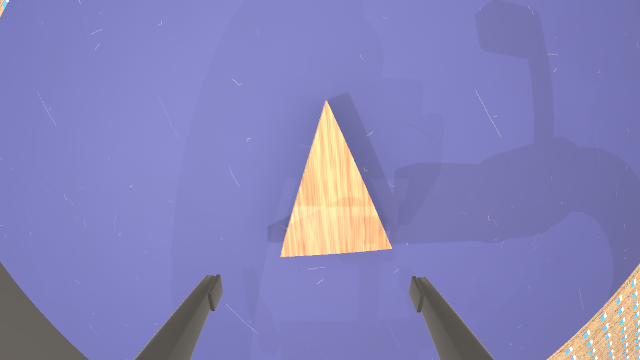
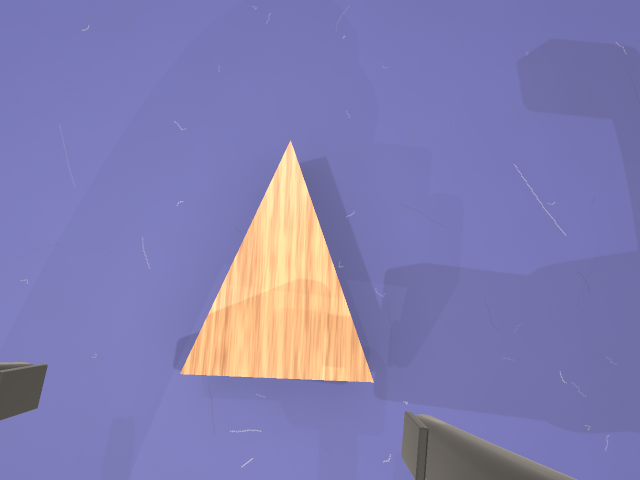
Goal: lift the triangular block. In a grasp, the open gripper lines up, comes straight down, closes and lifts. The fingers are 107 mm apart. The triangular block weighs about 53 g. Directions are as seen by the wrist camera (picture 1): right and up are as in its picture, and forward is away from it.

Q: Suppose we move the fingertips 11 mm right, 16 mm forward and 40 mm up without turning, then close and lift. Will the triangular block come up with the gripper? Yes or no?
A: No
